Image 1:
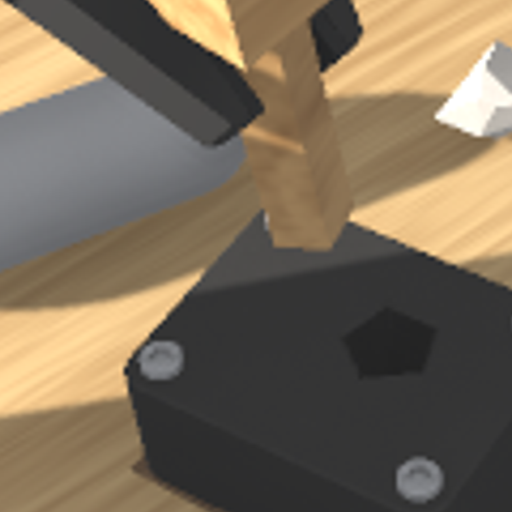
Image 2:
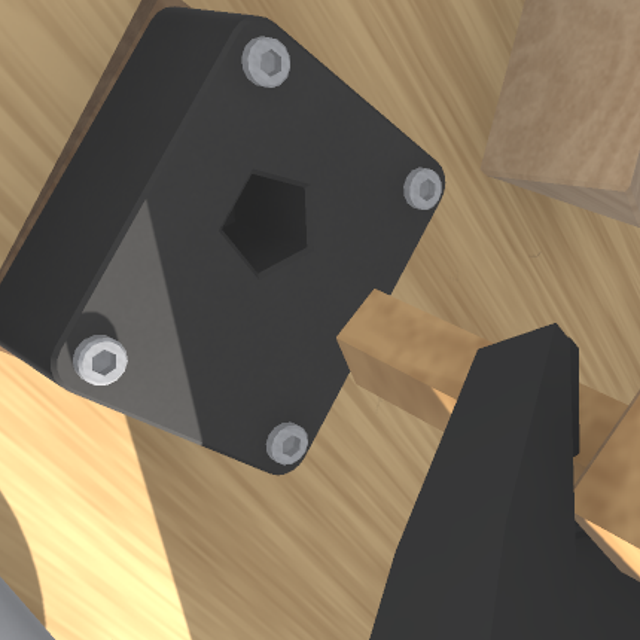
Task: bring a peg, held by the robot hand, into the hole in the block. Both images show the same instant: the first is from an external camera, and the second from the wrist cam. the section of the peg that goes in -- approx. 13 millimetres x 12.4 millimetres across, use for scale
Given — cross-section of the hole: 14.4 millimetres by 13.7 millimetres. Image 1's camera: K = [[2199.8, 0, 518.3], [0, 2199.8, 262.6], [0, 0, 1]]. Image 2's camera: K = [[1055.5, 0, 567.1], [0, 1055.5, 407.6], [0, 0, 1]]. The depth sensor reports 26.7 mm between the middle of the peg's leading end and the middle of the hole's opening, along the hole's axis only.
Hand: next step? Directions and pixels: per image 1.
Swing the peg's tail end 5° right and 2° away from the camera, pivoting on its leading end. Turn it 11° counterclockwise, as seen from its tail end. Move the peg 9.6 mm right and 2.0 mm toward the camera. Then push it straight in.
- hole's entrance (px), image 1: (389, 341)
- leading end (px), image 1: (308, 219)
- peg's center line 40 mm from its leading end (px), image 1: (254, 22)
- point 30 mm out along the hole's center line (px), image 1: (375, 205)
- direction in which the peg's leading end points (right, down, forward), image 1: [0.10, 0.62, 0.77]
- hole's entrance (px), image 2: (272, 223)
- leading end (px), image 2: (376, 335)
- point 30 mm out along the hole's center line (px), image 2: (401, 267)
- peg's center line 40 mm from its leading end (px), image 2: (611, 452)
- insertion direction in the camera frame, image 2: [-0.72, -0.29, 0.63]
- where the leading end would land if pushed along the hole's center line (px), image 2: (265, 290)
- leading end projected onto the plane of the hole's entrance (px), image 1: (325, 339)
